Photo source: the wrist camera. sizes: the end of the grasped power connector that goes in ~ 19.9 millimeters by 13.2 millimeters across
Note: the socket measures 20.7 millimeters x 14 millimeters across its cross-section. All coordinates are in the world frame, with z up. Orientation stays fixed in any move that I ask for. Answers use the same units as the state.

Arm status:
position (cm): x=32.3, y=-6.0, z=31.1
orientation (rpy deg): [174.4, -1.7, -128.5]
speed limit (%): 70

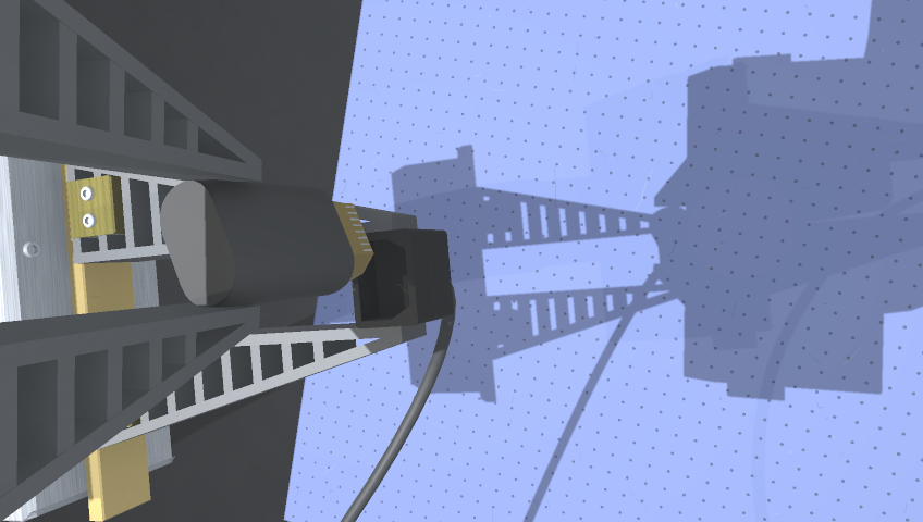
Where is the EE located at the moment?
x=32.3, y=-6.0, z=31.1
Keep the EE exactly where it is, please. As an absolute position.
x=32.3, y=-6.0, z=31.1
